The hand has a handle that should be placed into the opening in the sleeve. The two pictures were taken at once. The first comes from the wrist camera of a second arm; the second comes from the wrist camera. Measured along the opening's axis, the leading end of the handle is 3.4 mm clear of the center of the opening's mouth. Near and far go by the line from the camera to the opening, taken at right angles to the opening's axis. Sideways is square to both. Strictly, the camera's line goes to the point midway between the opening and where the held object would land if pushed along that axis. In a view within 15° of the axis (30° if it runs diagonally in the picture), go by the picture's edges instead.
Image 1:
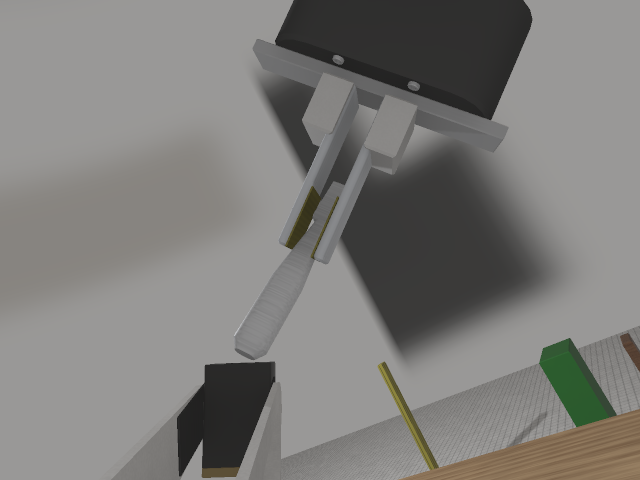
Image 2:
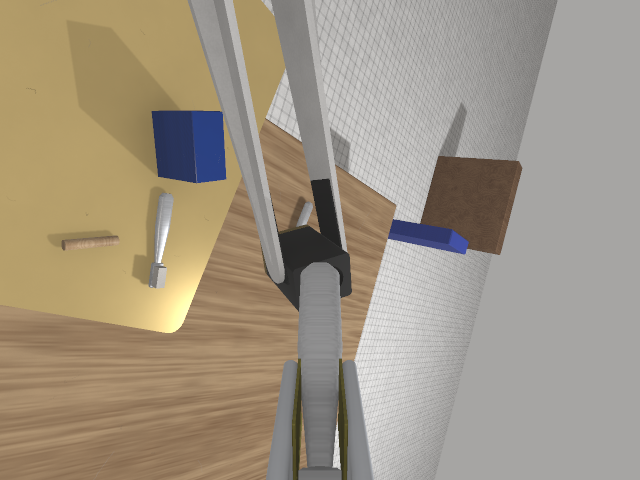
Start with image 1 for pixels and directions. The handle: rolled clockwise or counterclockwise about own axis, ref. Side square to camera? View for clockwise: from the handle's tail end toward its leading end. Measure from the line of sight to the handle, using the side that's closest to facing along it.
Clockwise
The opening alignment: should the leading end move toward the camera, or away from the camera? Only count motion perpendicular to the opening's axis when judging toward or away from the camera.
Away
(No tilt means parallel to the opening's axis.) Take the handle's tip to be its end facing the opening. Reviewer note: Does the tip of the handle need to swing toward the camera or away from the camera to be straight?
The tip needs to swing 18.1° away from the camera.
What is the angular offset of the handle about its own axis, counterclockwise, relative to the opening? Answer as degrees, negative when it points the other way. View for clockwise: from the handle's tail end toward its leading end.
0.0
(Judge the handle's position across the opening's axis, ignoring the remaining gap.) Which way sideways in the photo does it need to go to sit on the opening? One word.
left
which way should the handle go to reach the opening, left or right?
left
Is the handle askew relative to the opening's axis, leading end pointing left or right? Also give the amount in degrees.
Left, 30.1°
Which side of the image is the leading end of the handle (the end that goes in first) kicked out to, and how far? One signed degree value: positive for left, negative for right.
30.1°
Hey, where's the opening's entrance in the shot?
(241, 363)
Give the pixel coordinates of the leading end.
(244, 354)
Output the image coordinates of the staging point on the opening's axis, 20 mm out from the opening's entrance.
(242, 312)
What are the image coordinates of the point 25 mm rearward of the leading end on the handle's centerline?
(275, 302)
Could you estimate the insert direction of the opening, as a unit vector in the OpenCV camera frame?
[0.03, 0.97, -0.24]
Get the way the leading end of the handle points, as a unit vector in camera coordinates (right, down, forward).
[-0.42, 0.73, -0.54]
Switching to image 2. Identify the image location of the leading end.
(319, 267)
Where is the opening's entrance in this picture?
(323, 282)
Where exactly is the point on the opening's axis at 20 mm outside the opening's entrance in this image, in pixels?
(349, 305)
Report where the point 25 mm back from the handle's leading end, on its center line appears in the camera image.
(319, 321)
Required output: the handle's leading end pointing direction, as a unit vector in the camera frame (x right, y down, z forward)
[0.00, -0.70, 0.71]
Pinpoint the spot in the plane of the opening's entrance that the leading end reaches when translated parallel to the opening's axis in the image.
(316, 263)
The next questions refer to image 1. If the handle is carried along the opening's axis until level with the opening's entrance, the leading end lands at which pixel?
(244, 363)
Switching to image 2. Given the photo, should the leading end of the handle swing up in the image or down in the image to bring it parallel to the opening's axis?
Down
